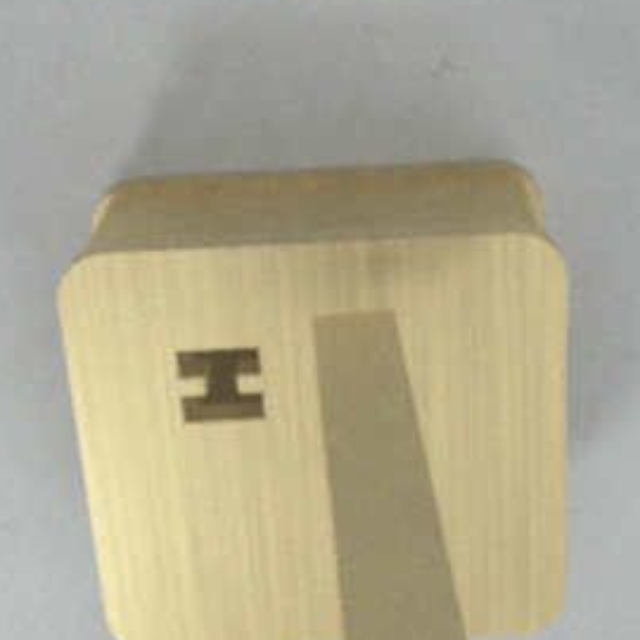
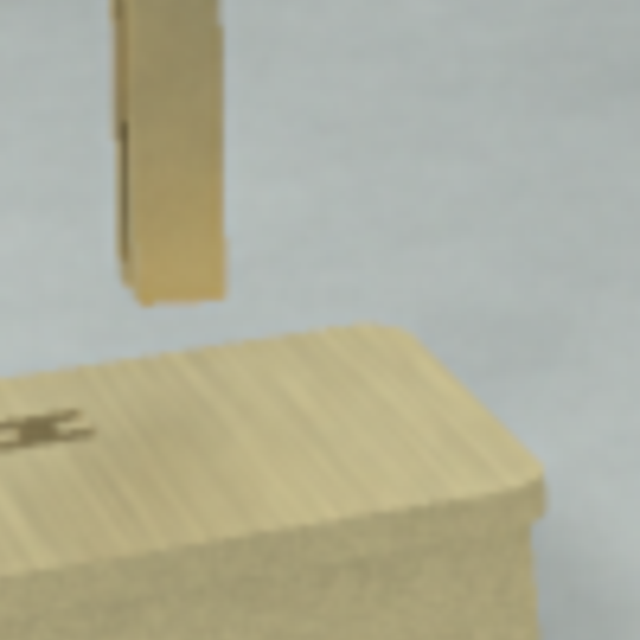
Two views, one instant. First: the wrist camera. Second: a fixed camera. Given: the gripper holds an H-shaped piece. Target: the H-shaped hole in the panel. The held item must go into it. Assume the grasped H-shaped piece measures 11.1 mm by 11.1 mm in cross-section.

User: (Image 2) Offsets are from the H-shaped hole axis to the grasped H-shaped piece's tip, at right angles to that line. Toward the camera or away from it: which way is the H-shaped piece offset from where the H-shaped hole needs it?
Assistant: Away
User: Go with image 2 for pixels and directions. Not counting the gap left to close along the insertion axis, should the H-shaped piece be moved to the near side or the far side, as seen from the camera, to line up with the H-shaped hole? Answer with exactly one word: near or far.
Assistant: near
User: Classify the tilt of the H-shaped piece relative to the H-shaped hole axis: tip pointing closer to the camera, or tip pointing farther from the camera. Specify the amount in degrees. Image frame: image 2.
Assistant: Farther, 2°
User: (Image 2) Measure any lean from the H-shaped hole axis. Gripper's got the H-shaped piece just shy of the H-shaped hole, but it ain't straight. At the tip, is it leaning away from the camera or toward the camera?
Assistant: Away
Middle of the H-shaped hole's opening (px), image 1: [220, 386]
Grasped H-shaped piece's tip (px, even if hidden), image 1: [355, 346]
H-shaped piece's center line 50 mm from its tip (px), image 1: [393, 586]
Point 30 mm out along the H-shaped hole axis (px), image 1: [197, 501]
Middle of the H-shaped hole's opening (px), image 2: [37, 429]
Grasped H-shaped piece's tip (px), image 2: [171, 291]
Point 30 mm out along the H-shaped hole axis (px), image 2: [4, 191]
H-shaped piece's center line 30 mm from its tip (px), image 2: [166, 56]
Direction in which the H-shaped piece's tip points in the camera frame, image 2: [-0.07, 0.91, 0.42]
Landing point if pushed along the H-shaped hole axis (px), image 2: [182, 377]
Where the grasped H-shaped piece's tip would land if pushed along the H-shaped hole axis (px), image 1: [355, 310]
